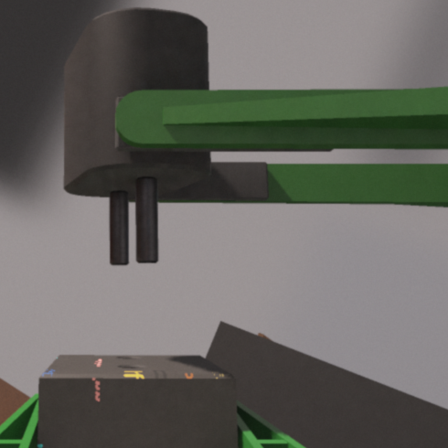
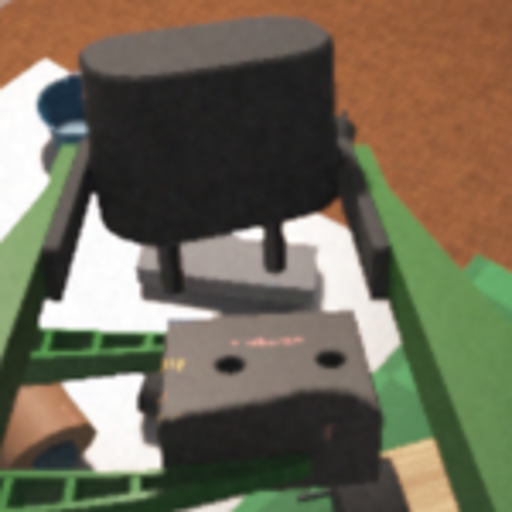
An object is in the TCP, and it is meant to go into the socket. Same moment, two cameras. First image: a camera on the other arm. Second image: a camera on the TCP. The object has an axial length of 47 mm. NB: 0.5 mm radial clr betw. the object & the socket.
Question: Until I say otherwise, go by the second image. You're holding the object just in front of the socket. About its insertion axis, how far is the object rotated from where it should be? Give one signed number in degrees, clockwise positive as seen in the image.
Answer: -15°
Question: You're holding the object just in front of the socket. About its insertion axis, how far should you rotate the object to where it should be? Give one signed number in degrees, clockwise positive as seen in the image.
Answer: +15°
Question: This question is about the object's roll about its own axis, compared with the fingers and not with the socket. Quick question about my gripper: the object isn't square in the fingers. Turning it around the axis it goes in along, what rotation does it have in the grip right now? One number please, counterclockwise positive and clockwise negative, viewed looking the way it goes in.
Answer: 15°
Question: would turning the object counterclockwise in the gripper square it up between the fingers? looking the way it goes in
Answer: no
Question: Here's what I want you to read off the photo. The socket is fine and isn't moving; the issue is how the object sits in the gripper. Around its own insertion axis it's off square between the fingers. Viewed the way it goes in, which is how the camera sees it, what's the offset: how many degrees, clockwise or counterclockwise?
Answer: 15 degrees counterclockwise
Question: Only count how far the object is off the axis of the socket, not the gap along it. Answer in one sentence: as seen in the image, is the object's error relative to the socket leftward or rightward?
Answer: Its error is leftward.
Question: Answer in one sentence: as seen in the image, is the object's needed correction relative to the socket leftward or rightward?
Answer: Its needed correction is rightward.
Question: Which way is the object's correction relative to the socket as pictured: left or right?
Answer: Right
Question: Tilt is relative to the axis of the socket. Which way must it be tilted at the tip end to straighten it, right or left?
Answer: left
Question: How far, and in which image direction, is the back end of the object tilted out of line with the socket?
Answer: 2° to the left
